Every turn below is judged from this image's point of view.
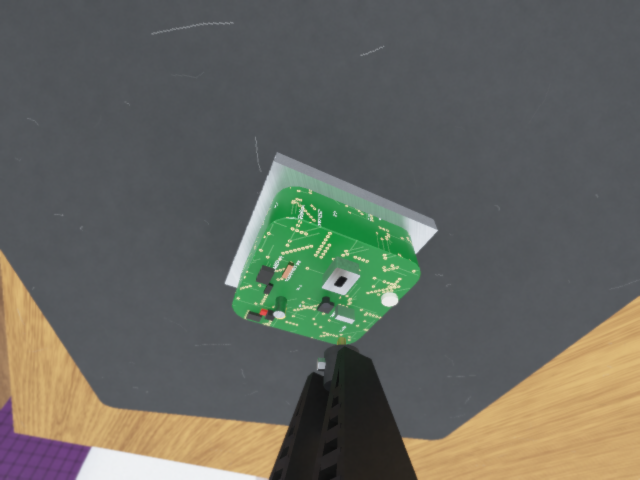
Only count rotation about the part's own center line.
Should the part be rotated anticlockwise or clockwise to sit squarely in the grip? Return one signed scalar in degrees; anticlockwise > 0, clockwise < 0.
-25.6

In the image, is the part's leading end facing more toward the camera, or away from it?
away

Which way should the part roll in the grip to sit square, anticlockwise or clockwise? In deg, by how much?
25.6° clockwise
